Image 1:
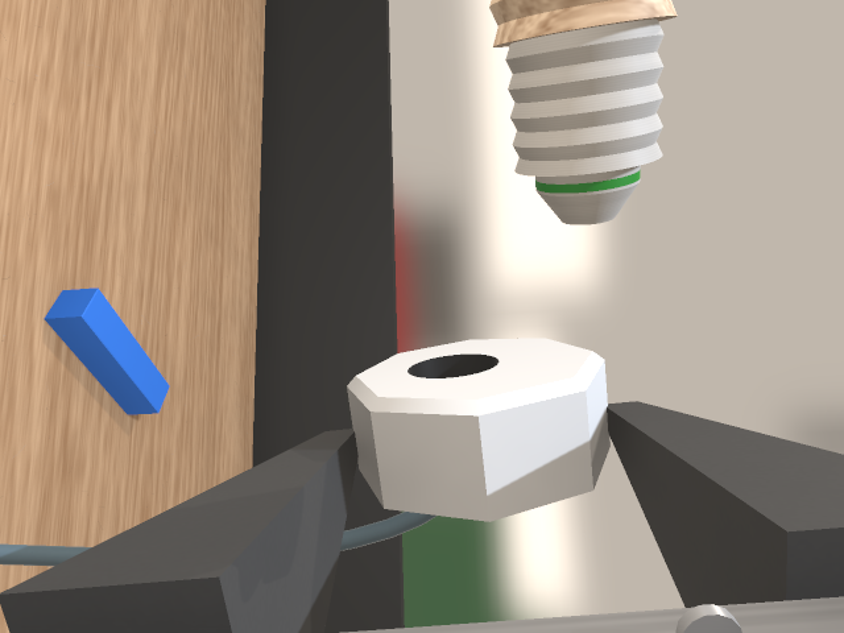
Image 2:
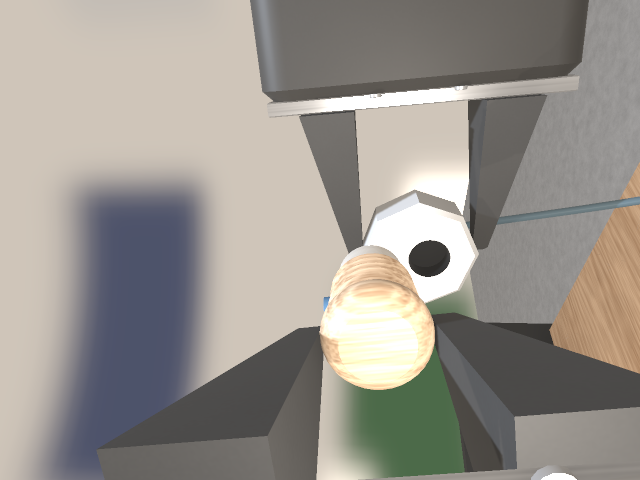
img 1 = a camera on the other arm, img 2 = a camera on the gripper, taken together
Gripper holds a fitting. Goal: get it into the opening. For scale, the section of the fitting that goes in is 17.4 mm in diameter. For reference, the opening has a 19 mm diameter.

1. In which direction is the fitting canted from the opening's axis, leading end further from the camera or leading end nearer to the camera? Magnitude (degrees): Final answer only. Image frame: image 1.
further, 13 degrees

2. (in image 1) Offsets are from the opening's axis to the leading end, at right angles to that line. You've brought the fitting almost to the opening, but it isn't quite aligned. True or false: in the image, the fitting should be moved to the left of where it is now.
True

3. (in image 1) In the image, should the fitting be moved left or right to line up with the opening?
Left

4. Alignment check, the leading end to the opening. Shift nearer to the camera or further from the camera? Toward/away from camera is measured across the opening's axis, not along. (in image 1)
further

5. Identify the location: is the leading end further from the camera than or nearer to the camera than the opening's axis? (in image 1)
nearer
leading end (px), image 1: [588, 218]
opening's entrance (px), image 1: [453, 365]
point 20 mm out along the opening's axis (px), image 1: [442, 269]
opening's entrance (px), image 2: [429, 258]
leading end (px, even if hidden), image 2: [370, 269]
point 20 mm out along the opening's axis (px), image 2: [436, 280]
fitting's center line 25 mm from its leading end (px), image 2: [372, 289]
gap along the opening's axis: 27 mm
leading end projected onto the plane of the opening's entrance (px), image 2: [368, 241]
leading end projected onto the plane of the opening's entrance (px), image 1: [598, 364]

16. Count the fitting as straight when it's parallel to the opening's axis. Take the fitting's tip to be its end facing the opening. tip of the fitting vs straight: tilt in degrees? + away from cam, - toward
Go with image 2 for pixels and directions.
+12°
